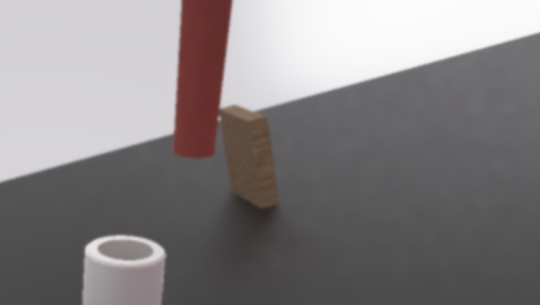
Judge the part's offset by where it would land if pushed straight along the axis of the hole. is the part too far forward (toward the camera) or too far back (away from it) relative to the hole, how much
too far forward, 3 mm
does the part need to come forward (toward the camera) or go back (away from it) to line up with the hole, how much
back, 3 mm
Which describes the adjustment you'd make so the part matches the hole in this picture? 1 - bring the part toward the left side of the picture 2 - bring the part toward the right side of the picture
1
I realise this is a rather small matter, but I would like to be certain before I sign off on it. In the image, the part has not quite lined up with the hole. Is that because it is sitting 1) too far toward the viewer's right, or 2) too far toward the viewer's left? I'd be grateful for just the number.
1
